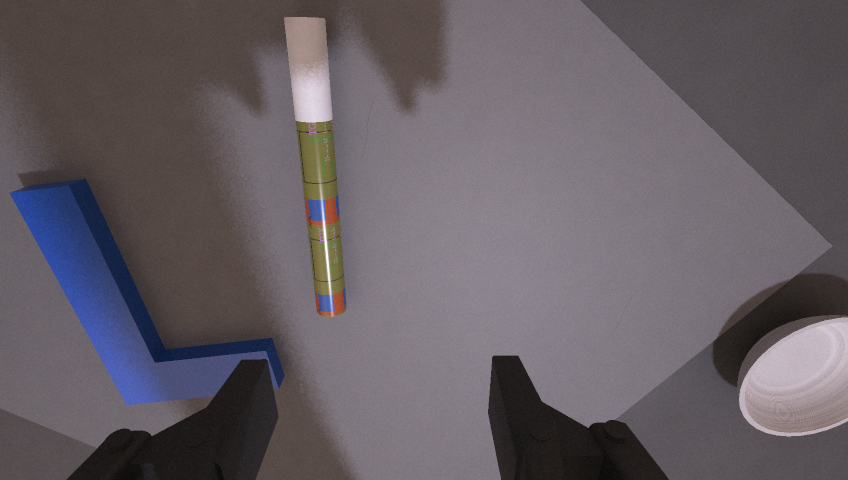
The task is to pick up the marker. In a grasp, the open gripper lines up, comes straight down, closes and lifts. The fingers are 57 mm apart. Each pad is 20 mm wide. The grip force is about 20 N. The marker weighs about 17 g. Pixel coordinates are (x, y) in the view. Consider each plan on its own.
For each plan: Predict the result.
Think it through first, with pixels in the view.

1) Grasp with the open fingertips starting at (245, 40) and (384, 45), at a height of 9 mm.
Way in: clear.
The fingers overlap it by 7 mm from their tips.
Width at the pads: 15 mm
Once gripped, the pads press on it about 5° from head-on.
Weight: about 17 g
Center of mass: (320, 183), 62 mm horizontally from the middle of where it's gripped
The pads can hold that.
Answer: It's held firmly, and lifts cleanly.

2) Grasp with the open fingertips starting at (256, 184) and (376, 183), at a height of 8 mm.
Way in: clear.
The fingers overlap it by 8 mm from their tips.
Width at the pads: 15 mm
Once gripped, the pads press on it about 5° from head-on.
Weight: about 17 g
Center of mass: (320, 183), 0 mm horizontally from the middle of where it's gripped
The pads can hold that.
Answer: It's held firmly, and lifts cleanly.

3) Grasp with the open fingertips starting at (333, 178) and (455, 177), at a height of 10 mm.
Way in: a finger hits the marker at (314, 161).
Answer: A finger hits the marker on the way in.

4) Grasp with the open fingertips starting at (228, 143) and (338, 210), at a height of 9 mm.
Way in: a finger hits the marker at (326, 230).
Answer: A finger hits the marker on the way in.
